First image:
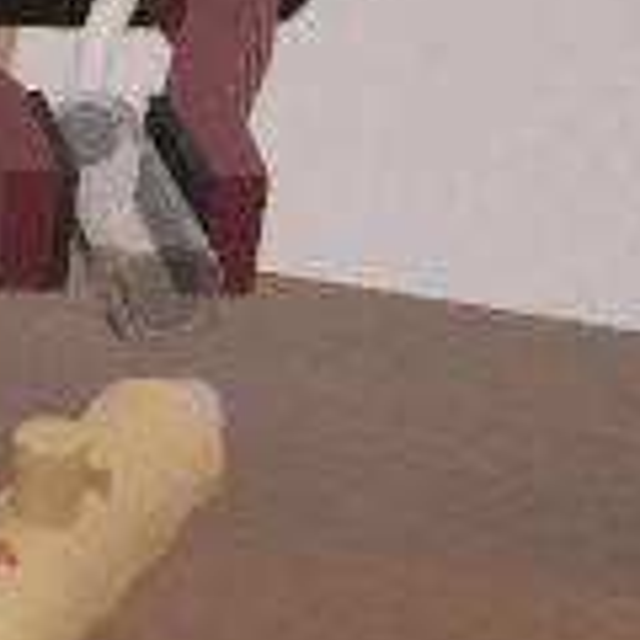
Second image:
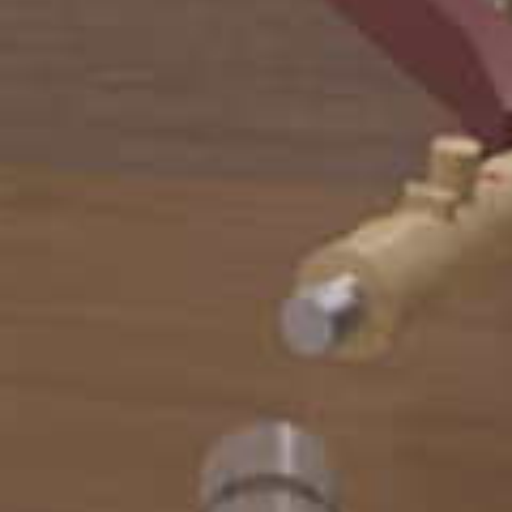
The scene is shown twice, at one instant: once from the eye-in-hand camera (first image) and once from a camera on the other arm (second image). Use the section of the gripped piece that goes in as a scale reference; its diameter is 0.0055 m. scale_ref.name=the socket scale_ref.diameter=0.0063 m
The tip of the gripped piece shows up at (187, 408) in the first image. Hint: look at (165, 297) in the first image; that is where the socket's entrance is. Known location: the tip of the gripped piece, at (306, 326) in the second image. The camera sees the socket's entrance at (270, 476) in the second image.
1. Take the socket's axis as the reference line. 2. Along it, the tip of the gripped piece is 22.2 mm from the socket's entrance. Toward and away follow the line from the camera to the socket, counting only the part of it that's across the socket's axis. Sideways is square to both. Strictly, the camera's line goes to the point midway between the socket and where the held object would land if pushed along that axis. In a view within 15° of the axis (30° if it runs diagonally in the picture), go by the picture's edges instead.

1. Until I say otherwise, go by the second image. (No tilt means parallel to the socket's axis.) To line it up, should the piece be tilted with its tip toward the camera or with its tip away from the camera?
Tilt it 6.5° with its tip away from the camera.

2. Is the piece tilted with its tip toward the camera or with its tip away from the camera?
It's tilted 6.5° with its tip toward the camera.

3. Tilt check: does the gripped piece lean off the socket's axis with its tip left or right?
left

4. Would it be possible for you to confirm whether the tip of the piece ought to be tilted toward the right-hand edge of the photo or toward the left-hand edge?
It ought to be tilted toward the right-hand edge.

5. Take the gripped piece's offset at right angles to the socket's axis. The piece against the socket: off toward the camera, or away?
toward the camera

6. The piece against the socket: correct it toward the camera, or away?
away
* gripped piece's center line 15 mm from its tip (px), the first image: (100, 502)
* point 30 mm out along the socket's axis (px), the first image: (248, 468)
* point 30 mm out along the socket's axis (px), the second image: (275, 289)
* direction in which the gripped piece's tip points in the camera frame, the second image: [-0.56, 0.34, -0.76]
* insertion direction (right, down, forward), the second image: [-0.02, 0.51, -0.86]
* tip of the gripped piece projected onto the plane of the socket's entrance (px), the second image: (307, 470)
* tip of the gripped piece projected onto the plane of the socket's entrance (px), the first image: (132, 289)
